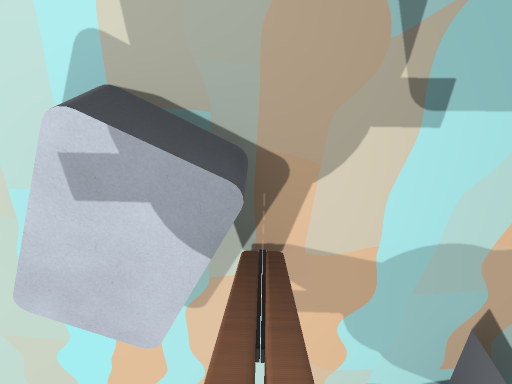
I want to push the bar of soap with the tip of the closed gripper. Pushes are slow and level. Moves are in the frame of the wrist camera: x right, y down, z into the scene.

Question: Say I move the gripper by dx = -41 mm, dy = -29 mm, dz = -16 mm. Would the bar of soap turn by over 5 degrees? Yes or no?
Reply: Yes
